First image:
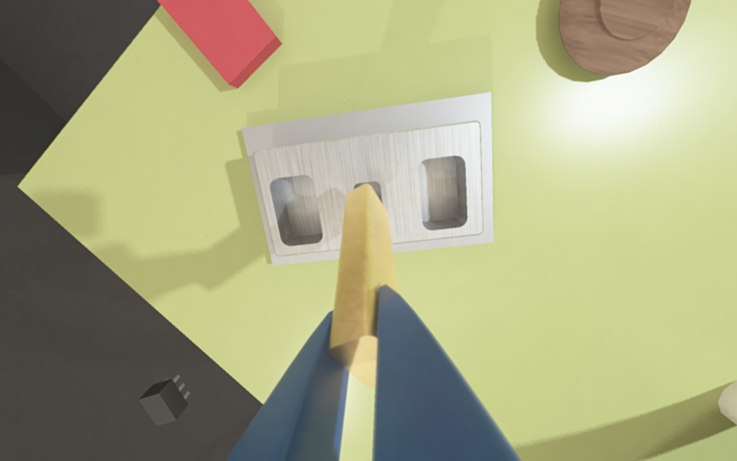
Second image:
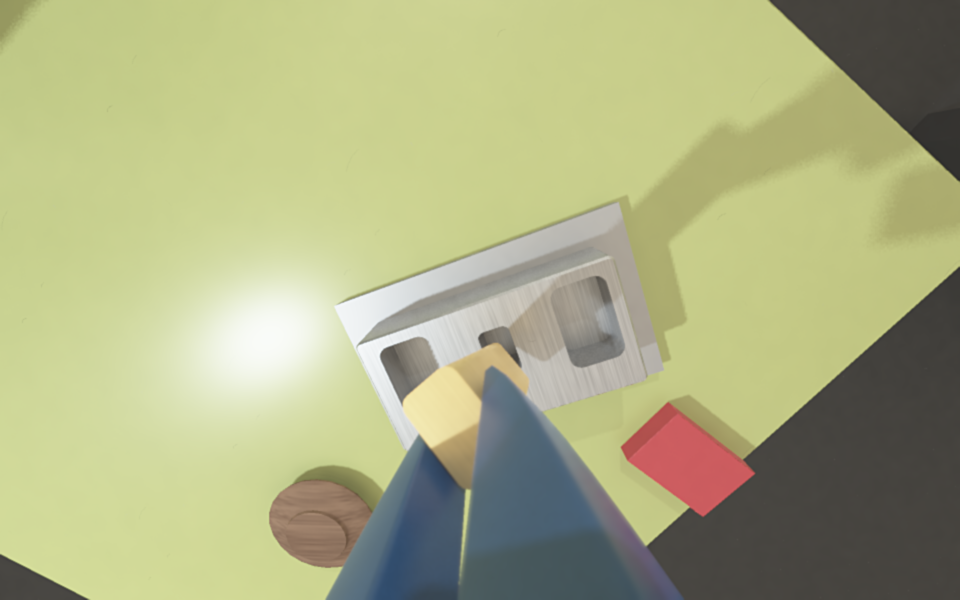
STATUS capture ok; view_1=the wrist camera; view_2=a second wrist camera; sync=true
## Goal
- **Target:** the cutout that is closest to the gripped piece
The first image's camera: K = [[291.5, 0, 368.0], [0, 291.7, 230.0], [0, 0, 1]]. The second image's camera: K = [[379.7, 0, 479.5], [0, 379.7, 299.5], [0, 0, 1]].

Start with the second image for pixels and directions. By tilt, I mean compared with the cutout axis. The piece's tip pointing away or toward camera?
away
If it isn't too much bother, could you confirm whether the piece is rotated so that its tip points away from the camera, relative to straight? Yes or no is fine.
Yes
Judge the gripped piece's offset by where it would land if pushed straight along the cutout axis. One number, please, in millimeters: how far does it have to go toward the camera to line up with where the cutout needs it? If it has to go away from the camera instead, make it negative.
+2.1 mm
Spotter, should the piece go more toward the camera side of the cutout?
Yes
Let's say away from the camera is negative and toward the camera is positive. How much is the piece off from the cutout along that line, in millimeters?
-2.1 mm
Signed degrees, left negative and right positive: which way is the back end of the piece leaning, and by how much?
-6°
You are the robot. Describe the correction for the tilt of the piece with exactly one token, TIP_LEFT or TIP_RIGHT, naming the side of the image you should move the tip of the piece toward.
TIP_LEFT
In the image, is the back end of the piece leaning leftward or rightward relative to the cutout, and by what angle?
Leftward, 6°
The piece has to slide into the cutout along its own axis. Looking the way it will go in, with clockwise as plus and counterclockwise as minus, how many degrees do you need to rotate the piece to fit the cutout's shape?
+22°
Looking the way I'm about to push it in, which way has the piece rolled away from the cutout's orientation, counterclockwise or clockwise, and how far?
Counterclockwise, 22°.
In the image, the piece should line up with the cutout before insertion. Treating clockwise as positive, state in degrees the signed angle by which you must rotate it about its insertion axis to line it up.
+22°
